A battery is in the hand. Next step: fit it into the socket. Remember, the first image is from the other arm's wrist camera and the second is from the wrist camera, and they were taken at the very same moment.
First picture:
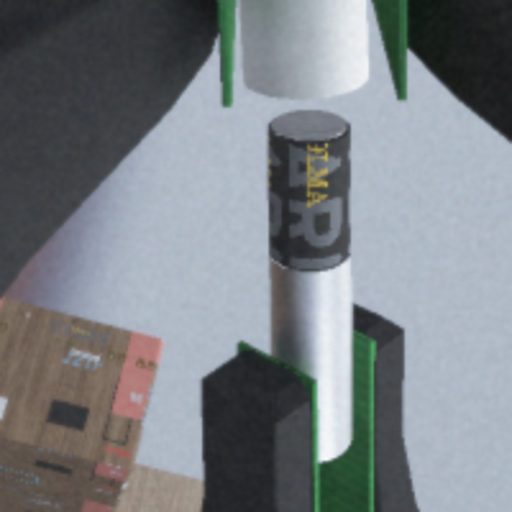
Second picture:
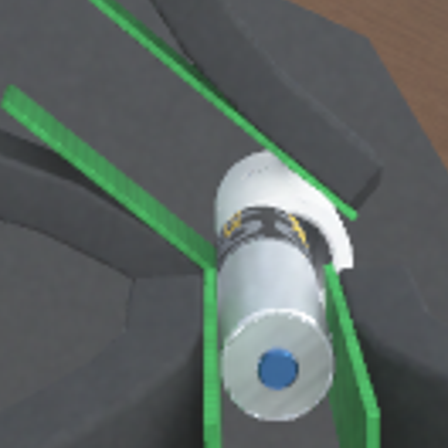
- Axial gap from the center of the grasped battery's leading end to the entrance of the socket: 5 mm
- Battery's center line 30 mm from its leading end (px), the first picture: (310, 342)
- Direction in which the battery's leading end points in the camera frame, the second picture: [-0.02, -0.29, 0.96]
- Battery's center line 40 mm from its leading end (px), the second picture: (275, 353)
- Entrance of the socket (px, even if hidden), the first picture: (305, 77)
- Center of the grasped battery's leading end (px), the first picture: (309, 124)
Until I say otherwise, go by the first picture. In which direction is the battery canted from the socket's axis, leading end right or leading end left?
Right
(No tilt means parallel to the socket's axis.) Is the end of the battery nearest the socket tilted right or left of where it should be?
right
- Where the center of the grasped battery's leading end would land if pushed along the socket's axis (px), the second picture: (260, 241)
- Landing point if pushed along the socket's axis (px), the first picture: (307, 87)
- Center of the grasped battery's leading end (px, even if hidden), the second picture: (261, 249)
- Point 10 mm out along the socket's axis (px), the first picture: (309, 151)
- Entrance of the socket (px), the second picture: (285, 262)
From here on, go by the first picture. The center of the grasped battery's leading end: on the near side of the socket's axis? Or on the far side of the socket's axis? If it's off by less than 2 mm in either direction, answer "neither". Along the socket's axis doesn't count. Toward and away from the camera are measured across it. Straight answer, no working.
Near side
